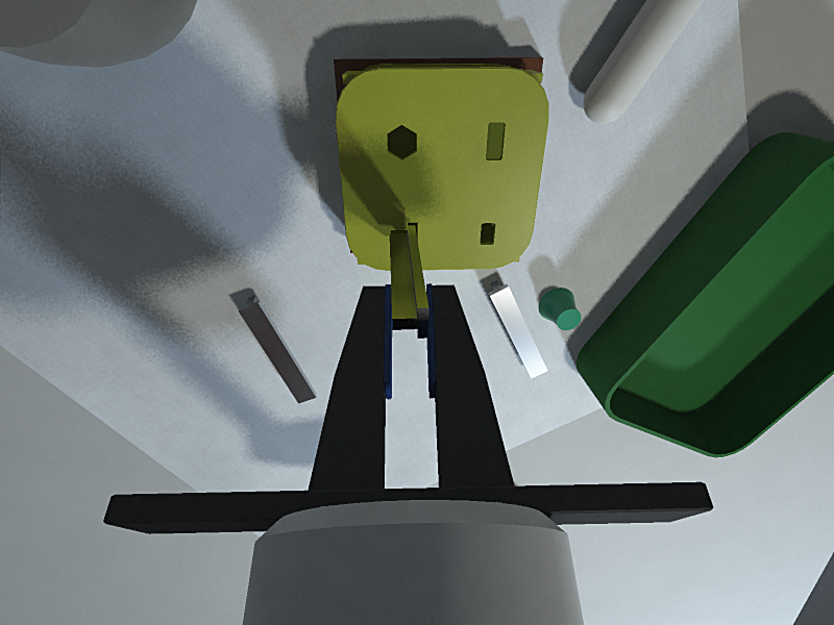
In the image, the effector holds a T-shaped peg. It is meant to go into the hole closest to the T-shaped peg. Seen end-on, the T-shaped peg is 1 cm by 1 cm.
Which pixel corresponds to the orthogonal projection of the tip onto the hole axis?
(403, 238)
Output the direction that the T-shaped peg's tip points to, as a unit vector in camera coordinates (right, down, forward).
[-0.06, -0.53, 0.85]
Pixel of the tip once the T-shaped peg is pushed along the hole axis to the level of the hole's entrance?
(402, 234)
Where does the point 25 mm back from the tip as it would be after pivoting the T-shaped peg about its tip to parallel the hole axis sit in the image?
(402, 265)
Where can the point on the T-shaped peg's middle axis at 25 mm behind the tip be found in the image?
(404, 265)
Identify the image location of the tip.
(402, 237)
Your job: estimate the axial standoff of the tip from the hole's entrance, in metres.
0.0033
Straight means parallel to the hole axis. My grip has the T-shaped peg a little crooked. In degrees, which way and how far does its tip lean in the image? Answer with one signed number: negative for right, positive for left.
2°
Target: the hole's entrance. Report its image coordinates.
(403, 235)
